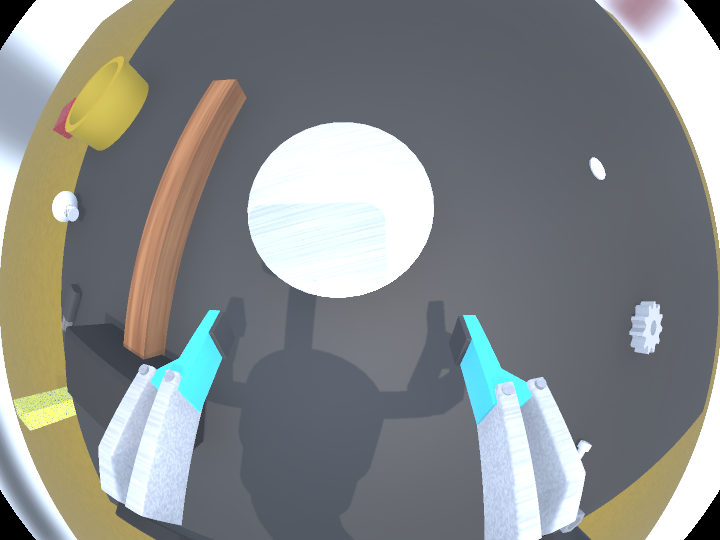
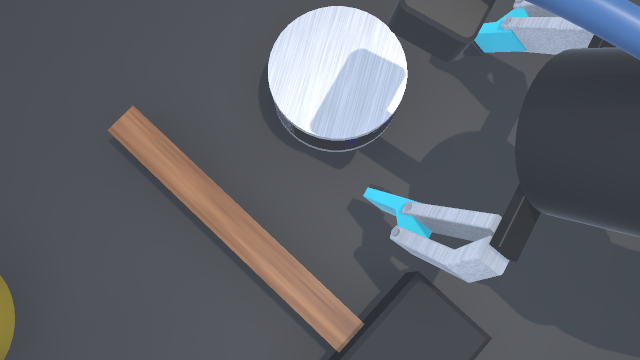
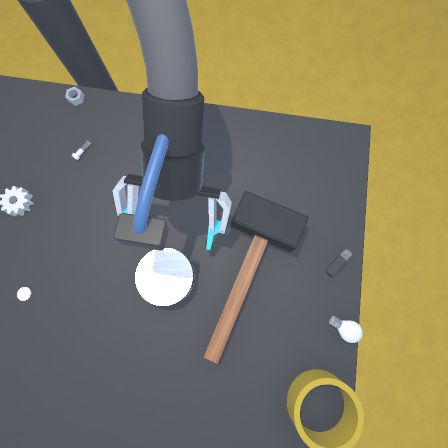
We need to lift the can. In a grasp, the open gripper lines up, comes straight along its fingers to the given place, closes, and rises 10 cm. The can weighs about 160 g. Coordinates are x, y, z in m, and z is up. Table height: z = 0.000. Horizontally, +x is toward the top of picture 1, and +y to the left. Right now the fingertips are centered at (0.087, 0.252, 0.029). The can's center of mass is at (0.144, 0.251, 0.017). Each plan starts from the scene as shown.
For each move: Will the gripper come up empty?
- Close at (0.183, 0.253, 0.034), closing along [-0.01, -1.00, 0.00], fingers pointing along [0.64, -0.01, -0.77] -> Yes
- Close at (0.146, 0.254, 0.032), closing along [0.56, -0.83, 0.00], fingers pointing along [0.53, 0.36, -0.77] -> No
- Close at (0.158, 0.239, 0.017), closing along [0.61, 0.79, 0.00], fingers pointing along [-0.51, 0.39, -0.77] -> No
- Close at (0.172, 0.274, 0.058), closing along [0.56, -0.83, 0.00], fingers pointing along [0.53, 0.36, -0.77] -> Yes
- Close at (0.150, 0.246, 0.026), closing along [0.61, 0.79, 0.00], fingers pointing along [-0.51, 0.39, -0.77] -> No
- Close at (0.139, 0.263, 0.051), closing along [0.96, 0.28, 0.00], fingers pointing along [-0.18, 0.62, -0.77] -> Yes
